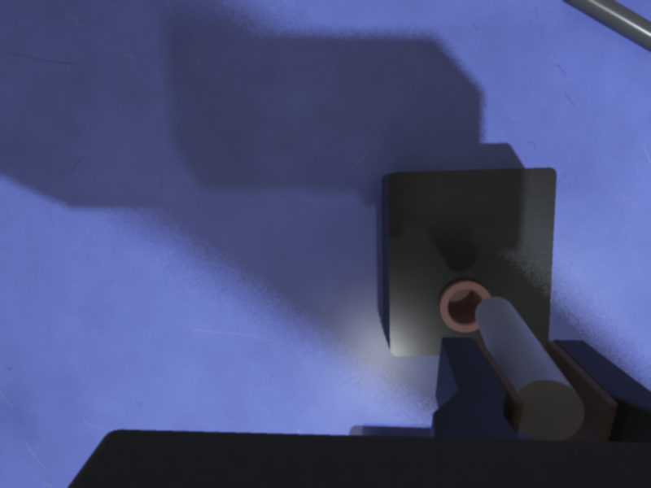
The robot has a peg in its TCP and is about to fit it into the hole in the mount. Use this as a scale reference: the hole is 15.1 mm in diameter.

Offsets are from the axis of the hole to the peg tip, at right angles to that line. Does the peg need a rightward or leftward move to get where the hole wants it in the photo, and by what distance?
Leftward, 1 mm
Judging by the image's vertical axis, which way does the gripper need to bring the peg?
Down
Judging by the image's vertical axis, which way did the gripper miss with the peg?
Up
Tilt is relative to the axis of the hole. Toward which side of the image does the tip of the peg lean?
Right
